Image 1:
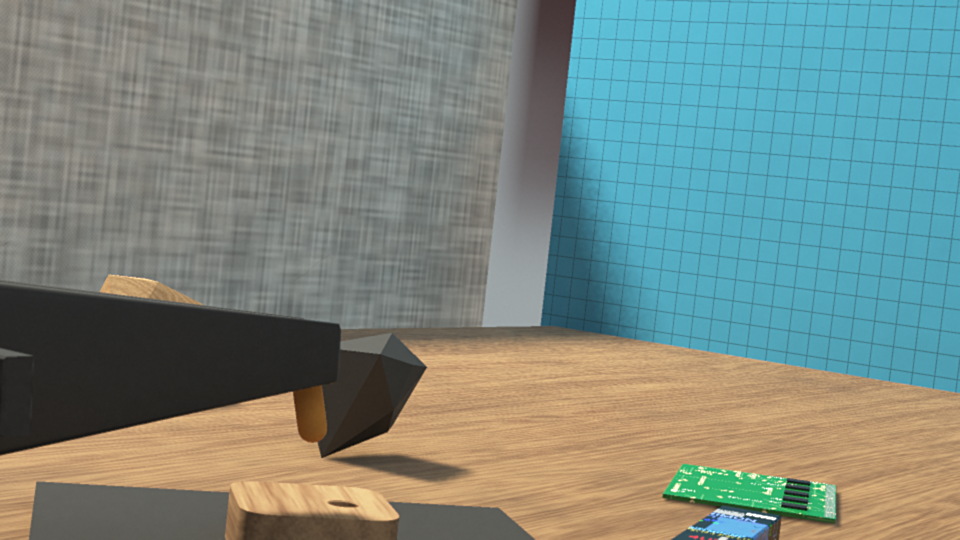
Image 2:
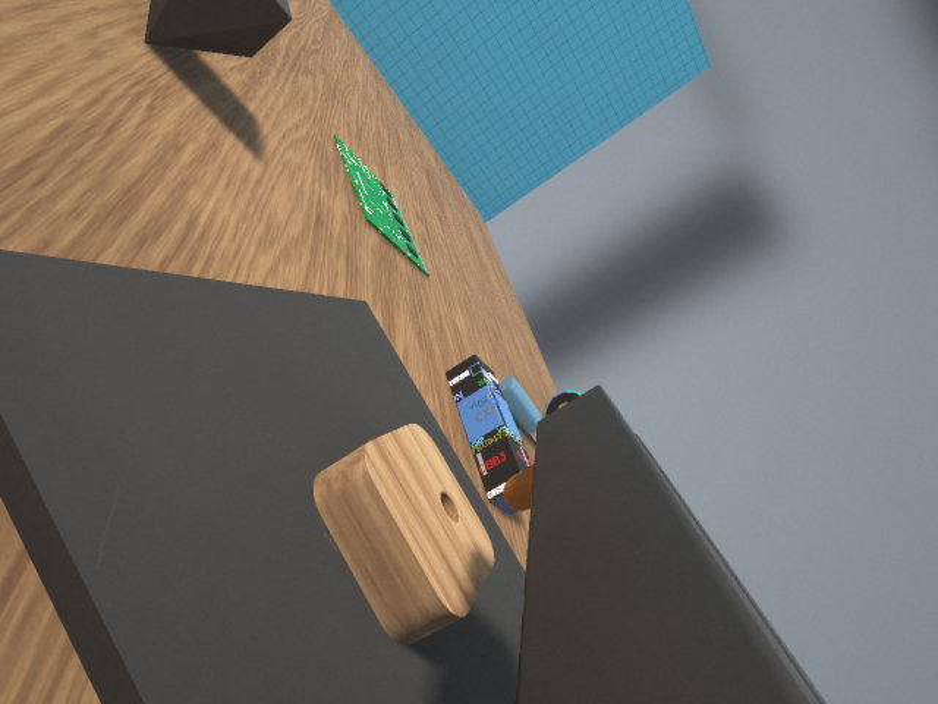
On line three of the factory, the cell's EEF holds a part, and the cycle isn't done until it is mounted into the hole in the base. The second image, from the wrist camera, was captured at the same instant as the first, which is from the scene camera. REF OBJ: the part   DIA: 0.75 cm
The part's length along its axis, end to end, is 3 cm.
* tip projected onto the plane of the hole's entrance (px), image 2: (447, 534)
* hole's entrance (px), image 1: (343, 503)
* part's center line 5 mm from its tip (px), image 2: (525, 490)
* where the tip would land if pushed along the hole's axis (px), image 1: (307, 504)
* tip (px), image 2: (507, 500)
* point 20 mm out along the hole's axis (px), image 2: (521, 466)
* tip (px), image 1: (314, 442)
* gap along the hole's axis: 16 mm
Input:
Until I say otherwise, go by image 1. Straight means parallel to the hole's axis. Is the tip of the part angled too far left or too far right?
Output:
Too far right
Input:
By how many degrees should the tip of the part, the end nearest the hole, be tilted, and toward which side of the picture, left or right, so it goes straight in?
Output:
13° to the left
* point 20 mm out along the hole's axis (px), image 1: (351, 426)
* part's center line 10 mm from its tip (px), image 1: (309, 403)
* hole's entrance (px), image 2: (450, 506)
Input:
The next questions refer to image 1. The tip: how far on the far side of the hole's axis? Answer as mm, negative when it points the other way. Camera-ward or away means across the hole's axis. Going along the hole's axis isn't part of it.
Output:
-5
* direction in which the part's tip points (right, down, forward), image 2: [-0.71, 0.56, 0.42]
